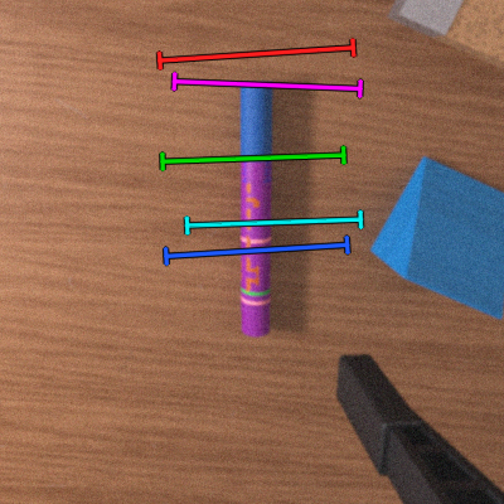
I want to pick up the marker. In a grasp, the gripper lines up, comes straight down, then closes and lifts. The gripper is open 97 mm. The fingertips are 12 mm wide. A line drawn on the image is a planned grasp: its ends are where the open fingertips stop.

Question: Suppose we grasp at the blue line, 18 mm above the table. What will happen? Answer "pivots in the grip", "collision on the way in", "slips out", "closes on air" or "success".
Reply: closes on air
